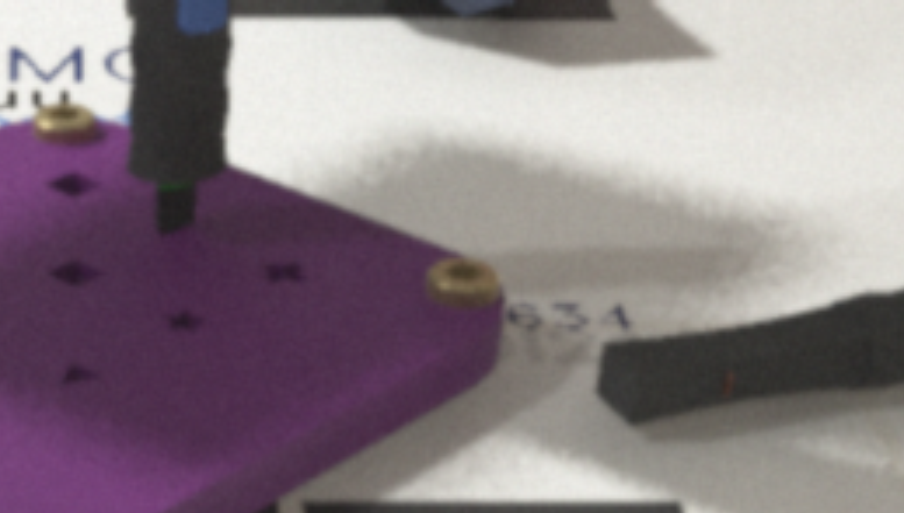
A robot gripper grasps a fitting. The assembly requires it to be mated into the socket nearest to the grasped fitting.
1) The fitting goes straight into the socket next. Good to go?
No. Turn the fitting 20° anticlockwise, as seen from its rear end. Then slide it straight in.
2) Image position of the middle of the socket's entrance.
[175, 227]
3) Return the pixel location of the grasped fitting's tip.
[175, 225]
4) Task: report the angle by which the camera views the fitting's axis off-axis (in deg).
64
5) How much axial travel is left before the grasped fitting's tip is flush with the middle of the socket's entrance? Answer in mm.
0 mm
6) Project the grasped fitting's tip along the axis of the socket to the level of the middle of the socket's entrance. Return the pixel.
[175, 227]
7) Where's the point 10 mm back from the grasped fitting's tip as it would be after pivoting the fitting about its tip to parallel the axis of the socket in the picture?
[179, 112]
